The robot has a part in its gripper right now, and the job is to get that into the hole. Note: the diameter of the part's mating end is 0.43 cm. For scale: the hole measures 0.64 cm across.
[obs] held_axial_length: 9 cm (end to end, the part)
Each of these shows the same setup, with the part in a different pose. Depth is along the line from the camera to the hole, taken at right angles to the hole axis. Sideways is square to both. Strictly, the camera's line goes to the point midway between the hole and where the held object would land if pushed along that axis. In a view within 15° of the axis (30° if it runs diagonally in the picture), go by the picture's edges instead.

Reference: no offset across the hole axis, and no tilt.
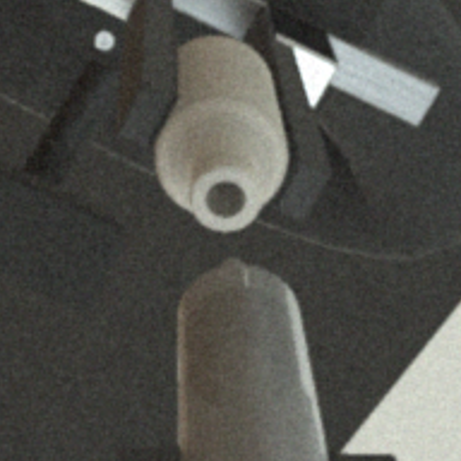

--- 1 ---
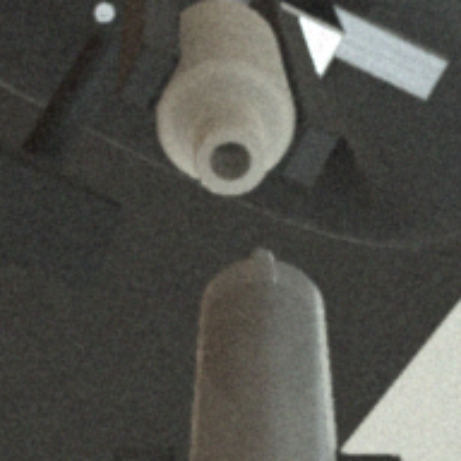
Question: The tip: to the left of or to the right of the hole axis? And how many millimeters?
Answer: 2.5 mm right
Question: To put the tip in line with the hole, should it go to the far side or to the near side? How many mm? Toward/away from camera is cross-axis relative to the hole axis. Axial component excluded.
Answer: 7.7 mm to the near side
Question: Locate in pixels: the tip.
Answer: [261, 259]
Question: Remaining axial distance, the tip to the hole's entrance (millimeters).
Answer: 17.9 mm

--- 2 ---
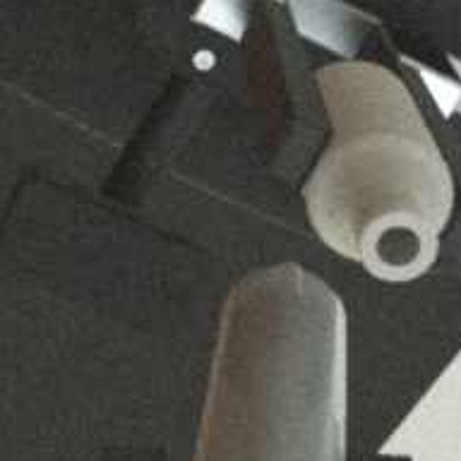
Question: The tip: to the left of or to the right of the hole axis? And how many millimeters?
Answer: 15.9 mm left
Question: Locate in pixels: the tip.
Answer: [289, 272]
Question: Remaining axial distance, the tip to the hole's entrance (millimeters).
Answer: 5.3 mm

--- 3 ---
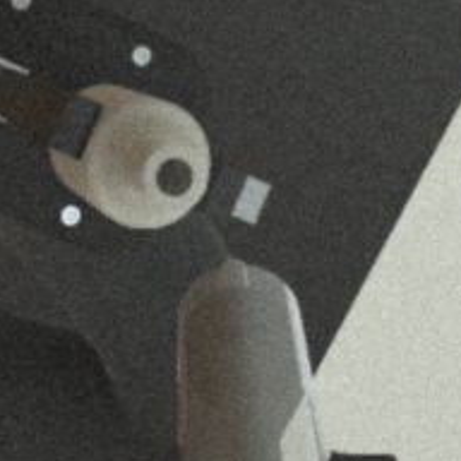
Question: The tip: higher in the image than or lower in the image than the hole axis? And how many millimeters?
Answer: 7.6 mm lower
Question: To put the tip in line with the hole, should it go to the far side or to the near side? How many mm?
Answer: 5.1 mm to the near side
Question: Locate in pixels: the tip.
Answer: [233, 269]
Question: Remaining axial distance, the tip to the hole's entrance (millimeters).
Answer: 28.0 mm

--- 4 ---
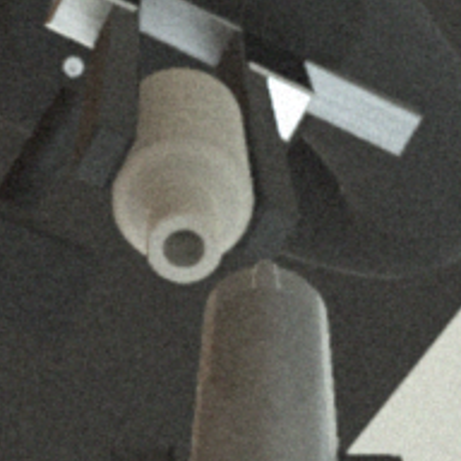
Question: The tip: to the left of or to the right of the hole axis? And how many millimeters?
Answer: 11.5 mm right
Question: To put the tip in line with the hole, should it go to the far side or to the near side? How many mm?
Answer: 0.4 mm to the far side
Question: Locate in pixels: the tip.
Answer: [265, 270]
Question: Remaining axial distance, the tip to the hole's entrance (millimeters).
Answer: 9.6 mm

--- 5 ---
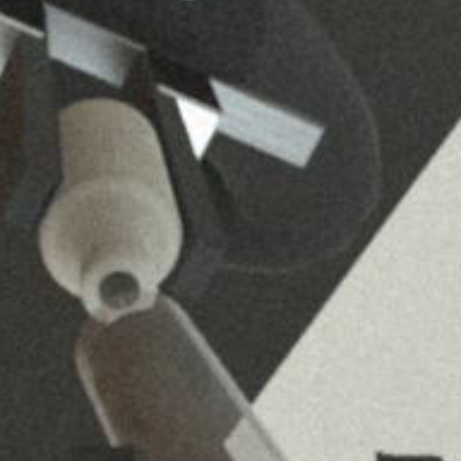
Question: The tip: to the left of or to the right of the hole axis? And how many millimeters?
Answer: 1.3 mm left
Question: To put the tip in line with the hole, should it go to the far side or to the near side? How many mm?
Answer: 1.1 mm to the far side
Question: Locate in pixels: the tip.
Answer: [112, 308]
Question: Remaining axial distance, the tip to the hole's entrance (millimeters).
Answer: 6.8 mm

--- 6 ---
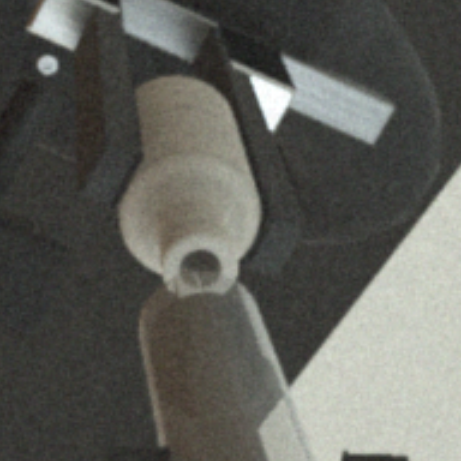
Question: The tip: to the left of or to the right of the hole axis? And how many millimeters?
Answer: 2.4 mm left
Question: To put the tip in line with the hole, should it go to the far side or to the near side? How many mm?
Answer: 3.5 mm to the far side
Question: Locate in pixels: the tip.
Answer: [185, 279]
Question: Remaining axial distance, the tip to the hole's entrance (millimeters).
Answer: 8.2 mm

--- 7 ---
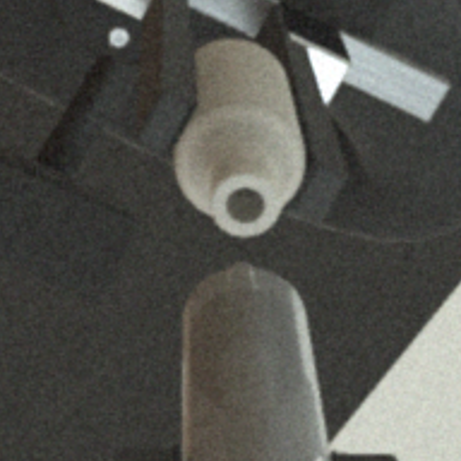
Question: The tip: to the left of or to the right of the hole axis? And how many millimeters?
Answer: 2.0 mm left
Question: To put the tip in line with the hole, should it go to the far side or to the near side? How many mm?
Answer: 3.0 mm to the far side
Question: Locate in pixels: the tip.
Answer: [240, 272]
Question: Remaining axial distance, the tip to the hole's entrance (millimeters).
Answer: 26.9 mm
